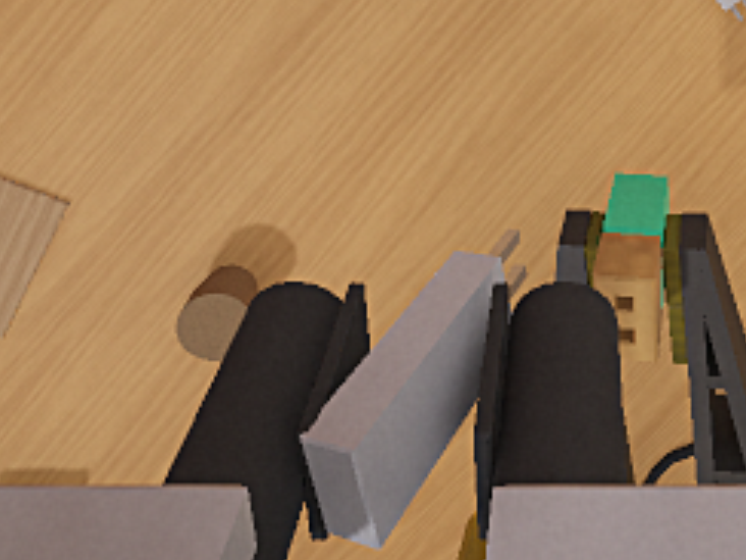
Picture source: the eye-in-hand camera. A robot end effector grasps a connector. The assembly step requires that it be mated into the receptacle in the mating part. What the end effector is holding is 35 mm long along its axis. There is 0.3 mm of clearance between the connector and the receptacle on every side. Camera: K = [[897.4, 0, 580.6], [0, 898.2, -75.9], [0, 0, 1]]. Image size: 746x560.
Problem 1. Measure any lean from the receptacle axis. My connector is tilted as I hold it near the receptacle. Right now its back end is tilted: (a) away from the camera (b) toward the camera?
a

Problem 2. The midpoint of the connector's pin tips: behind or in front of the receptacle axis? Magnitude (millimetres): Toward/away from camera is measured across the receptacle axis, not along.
7.4 mm in front

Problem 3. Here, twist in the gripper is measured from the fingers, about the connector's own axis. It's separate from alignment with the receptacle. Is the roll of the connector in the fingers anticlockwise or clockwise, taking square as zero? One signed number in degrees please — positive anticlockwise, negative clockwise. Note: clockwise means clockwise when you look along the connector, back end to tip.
9

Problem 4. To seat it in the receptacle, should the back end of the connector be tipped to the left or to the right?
right

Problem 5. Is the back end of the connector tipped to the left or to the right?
left

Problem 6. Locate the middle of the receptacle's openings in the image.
[624, 321]

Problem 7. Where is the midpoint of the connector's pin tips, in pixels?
[517, 252]

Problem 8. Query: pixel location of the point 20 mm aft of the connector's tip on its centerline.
[431, 369]

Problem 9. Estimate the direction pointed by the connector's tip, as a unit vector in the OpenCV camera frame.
[0.39, -0.30, 0.87]

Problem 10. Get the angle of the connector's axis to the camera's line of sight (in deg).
47

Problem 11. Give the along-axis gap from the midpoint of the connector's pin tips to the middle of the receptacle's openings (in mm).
1.9

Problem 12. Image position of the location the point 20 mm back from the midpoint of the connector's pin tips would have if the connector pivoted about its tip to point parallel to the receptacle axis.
[472, 379]

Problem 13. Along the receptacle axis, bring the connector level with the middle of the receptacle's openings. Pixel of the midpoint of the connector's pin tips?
[521, 242]
